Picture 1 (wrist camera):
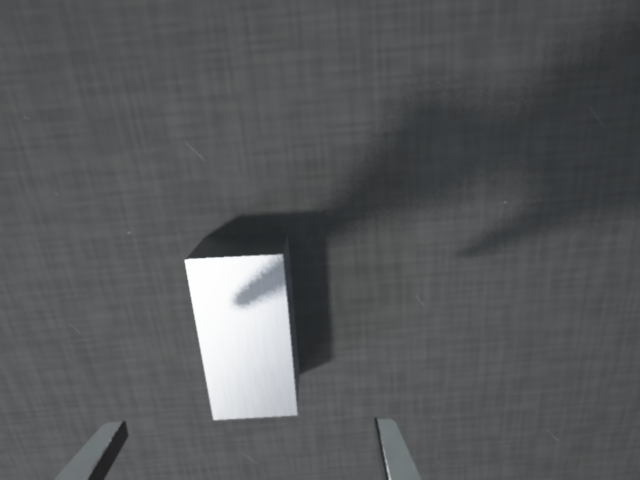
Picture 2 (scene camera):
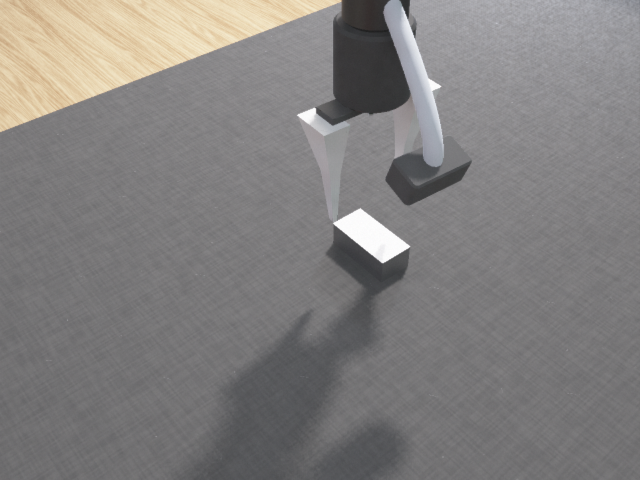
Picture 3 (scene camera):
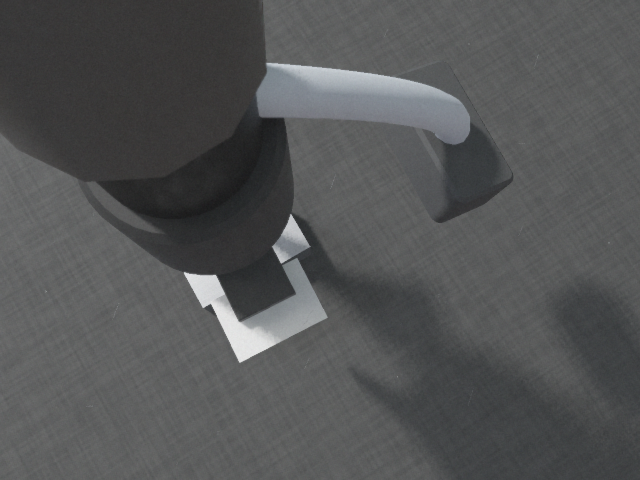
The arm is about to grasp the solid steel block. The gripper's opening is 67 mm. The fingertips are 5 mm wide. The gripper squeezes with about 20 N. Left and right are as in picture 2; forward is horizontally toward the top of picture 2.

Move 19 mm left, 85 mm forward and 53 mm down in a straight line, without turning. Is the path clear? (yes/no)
yes
